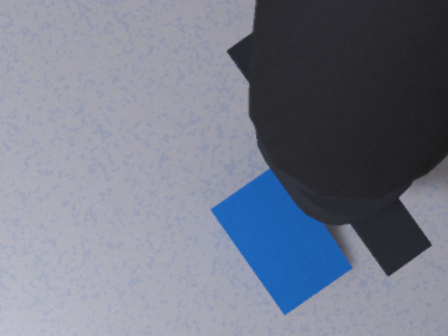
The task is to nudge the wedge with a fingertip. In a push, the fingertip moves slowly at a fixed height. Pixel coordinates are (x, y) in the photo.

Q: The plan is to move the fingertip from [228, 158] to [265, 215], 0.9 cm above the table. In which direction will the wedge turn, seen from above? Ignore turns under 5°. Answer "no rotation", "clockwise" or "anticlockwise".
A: no rotation
